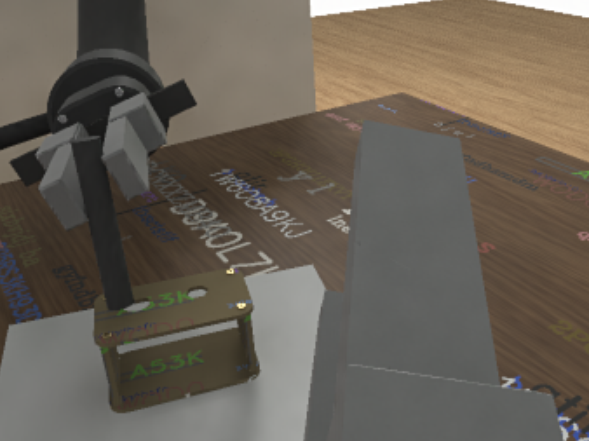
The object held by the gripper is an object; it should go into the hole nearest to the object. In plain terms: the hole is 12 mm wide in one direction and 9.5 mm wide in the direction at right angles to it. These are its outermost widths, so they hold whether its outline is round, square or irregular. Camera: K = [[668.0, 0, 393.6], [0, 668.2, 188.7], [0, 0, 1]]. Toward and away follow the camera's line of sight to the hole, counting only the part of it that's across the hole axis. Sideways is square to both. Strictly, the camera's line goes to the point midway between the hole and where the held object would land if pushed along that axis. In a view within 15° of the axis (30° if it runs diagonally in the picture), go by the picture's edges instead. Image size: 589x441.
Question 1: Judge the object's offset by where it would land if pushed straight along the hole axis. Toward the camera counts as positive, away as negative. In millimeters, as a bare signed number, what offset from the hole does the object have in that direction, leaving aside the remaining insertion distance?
6.2
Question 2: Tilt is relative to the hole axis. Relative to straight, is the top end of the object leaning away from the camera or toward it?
It leans 9 degrees away from the camera.
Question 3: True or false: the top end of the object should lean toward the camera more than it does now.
True
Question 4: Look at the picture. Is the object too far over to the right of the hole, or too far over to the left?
left
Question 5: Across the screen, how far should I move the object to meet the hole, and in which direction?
6.6 mm to the right
